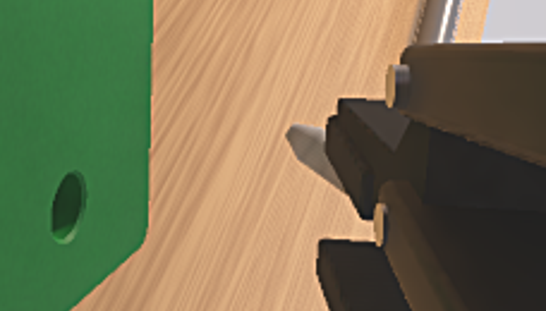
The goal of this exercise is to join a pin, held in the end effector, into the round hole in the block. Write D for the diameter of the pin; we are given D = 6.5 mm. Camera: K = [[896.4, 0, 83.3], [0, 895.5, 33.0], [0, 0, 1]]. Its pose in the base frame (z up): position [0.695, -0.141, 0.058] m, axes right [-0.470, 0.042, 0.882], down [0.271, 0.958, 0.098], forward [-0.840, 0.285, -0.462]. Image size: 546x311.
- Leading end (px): [289, 129]
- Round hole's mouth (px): [69, 207]
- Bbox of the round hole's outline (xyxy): [53, 174, 85, 240]
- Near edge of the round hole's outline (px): [54, 206]
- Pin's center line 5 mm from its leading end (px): [315, 147]
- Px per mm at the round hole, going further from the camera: 4.4
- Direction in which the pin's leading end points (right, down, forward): [-0.76, -0.56, 0.32]
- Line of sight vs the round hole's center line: 63 deg
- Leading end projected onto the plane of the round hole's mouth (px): [257, 124]

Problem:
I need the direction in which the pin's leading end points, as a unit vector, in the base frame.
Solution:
[-0.06, -0.48, -0.87]

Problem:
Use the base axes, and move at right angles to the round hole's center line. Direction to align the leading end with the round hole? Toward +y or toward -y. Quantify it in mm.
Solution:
15.0 mm -y

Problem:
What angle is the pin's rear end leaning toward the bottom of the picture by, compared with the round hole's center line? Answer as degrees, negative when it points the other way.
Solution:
27

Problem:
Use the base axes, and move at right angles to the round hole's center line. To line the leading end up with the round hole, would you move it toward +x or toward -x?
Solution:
+x

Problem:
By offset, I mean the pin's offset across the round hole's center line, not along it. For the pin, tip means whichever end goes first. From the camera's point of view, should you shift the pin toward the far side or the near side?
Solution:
The near side

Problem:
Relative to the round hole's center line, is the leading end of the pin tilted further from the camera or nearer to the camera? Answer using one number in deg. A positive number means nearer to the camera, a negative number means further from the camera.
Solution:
10

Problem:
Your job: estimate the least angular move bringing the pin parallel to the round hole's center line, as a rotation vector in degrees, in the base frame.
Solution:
[29, -4, 0]

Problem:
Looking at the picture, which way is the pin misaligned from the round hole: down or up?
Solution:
Up

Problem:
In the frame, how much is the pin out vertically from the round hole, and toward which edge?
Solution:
14.3 mm, toward the top edge
